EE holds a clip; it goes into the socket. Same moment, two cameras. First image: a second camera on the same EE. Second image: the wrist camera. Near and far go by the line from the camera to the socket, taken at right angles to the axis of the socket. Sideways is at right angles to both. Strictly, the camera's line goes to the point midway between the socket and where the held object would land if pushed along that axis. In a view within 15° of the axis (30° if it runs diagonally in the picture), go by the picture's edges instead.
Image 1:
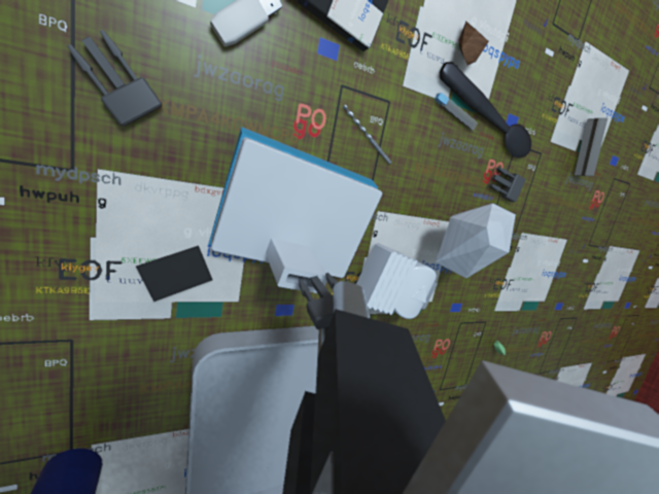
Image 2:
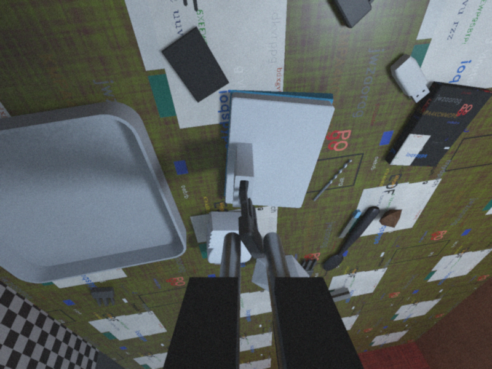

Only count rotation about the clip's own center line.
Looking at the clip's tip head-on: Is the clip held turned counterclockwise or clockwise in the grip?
clockwise

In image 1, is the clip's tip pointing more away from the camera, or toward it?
away
